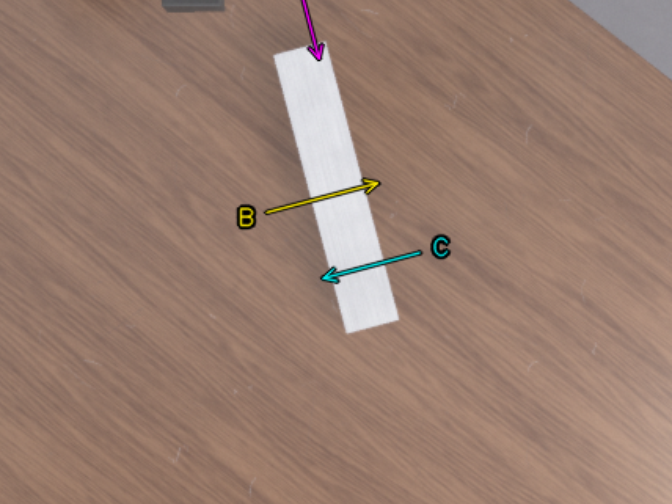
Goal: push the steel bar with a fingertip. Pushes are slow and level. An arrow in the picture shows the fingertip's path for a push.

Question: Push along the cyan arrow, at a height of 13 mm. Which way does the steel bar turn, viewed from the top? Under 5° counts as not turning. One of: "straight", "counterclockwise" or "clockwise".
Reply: clockwise

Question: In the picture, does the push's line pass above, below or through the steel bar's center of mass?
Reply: Below it

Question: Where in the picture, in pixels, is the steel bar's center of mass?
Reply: [336, 187]

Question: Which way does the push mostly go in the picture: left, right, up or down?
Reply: left
